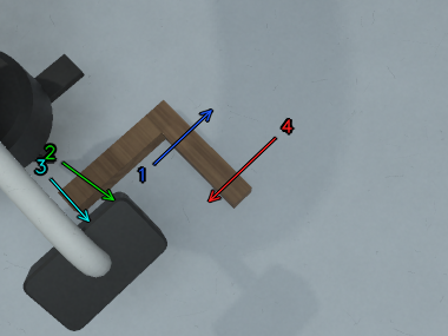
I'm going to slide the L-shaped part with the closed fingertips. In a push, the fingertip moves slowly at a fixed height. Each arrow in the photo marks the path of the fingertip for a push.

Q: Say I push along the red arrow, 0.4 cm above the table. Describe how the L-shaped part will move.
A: It slides, and turns clockwise by about 25° (seen from above).
